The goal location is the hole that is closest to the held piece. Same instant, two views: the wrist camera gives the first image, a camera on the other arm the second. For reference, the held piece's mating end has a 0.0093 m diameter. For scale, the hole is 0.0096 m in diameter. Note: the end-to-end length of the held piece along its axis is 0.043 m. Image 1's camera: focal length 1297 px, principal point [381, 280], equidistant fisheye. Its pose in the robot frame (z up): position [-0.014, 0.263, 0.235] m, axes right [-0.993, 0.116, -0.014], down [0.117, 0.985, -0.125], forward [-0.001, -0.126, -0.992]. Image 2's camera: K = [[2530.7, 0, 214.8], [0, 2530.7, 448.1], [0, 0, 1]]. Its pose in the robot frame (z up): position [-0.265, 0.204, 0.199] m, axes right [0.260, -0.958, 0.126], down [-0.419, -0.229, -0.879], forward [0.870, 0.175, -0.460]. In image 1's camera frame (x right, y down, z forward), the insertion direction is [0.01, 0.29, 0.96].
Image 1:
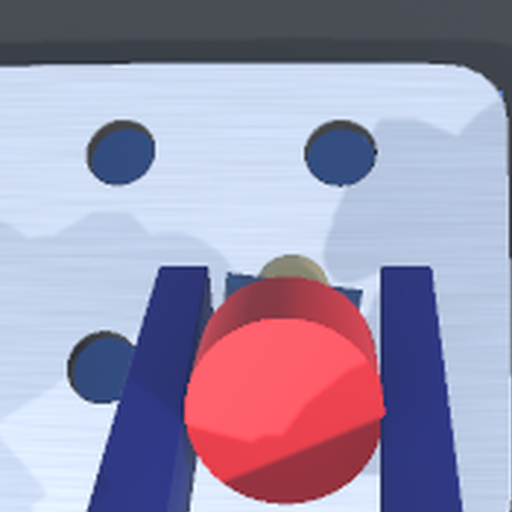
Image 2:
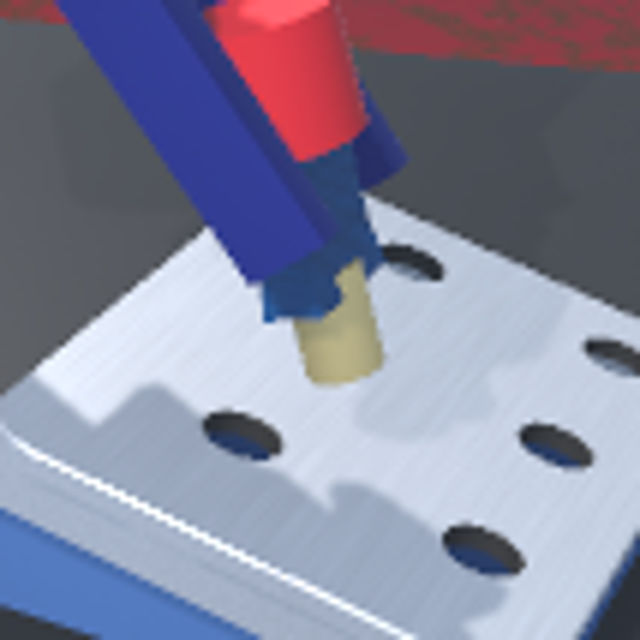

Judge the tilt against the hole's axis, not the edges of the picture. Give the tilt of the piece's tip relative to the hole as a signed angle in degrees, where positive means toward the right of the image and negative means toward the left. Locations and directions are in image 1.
-3°
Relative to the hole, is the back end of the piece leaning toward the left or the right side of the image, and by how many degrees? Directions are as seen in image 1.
Toward the right side, 3 degrees
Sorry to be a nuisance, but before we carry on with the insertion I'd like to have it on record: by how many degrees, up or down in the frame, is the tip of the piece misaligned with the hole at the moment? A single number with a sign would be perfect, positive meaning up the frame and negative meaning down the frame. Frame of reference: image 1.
+32°
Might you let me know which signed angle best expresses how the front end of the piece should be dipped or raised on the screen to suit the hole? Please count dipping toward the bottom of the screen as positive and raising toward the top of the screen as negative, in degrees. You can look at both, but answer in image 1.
+32°
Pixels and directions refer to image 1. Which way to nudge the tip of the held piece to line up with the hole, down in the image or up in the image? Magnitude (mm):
down, 8 mm
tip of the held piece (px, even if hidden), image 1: [292, 289]
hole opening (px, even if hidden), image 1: [334, 371]
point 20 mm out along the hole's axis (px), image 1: [326, 332]
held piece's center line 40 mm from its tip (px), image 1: [285, 402]
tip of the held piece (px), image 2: [346, 369]
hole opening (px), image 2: [243, 434]
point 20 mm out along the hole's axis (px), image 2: [293, 288]
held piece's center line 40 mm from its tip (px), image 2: [259, 38]
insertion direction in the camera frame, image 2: [-0.28, 0.82, 0.50]
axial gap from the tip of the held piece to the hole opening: 11 mm
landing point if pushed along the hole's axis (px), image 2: [318, 447]
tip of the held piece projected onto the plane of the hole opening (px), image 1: [298, 313]
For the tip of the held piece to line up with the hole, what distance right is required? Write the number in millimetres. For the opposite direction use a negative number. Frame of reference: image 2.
-9
